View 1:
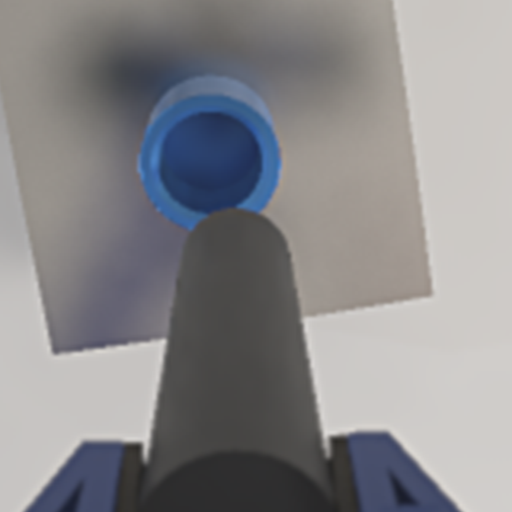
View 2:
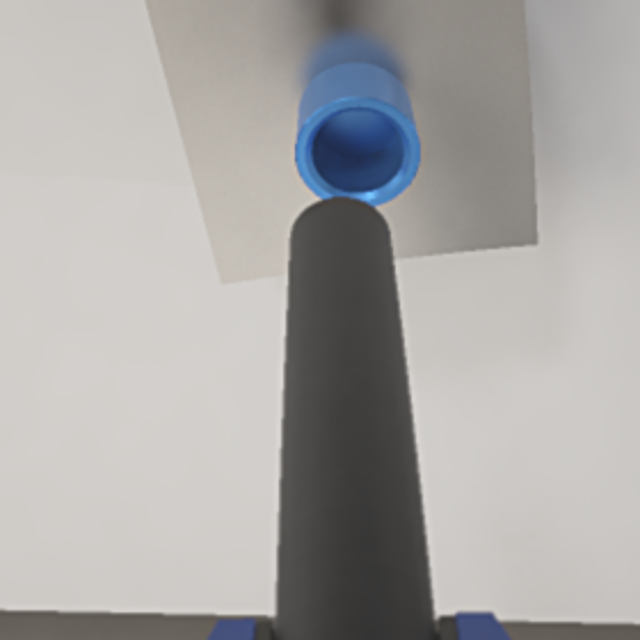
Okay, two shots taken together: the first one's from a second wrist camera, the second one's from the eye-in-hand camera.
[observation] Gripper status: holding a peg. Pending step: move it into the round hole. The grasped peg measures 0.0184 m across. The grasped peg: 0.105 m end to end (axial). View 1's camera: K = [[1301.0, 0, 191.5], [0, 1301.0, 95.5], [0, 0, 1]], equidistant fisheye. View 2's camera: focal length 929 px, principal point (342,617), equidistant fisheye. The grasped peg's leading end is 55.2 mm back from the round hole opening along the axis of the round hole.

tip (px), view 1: (235,262)
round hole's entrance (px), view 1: (210,164)
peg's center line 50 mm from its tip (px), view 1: (236,354)
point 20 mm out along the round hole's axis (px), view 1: (209,185)
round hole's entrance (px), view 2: (358,154)
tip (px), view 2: (340,240)
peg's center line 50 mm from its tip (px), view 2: (347,415)
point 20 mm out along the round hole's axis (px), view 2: (360,188)
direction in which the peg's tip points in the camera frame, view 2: [-0.02, -0.79, 0.61]
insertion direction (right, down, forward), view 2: [-0.01, -0.77, 0.63]
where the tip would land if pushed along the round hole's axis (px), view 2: (338,133)
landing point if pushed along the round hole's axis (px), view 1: (232,189)
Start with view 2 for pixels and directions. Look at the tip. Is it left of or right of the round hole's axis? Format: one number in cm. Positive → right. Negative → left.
-0.43
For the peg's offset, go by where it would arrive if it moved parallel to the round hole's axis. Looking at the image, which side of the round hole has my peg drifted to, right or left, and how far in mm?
Left, 4.3 mm
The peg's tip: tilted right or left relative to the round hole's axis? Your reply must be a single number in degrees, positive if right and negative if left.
-1
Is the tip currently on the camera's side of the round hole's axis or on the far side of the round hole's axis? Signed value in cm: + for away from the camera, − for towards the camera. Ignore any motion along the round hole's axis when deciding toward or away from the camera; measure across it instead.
-0.56
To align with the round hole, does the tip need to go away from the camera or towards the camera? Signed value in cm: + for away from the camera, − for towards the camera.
+0.56
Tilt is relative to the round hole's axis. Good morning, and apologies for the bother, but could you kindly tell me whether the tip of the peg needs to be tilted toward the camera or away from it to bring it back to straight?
Away
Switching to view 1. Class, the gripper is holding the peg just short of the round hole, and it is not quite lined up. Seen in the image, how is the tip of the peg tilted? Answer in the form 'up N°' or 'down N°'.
down 2°
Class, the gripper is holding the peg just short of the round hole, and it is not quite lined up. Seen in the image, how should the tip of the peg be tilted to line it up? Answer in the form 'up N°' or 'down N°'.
up 2°
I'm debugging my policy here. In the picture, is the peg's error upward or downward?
Downward
